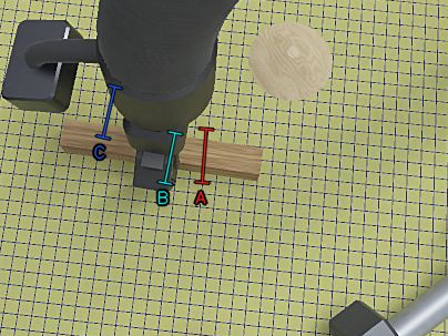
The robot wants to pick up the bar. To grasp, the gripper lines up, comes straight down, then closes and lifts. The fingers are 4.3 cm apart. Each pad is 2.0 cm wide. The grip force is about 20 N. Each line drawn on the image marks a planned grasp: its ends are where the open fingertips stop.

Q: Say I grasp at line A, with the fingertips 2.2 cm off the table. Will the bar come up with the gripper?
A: Yes
